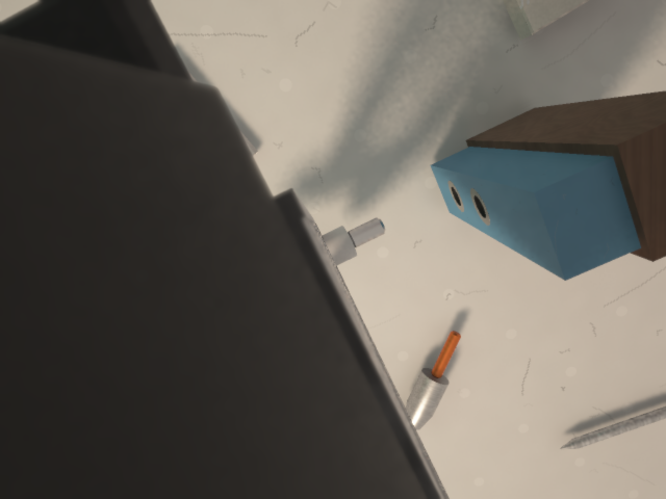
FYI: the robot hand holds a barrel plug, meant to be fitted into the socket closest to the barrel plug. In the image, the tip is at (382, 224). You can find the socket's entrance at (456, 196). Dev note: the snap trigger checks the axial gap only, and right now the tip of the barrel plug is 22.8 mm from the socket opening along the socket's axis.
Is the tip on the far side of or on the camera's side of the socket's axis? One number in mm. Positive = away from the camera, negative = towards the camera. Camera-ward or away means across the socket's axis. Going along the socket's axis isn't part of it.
1

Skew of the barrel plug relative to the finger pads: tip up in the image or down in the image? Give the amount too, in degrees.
Down, 1°
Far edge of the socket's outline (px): (454, 197)
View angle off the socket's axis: 78°
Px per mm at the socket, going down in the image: 3.4
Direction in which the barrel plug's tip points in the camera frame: [0.90, -0.44, 0.05]
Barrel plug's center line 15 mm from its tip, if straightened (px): (336, 245)
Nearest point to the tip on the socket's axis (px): (384, 229)
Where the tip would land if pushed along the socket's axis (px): (453, 192)
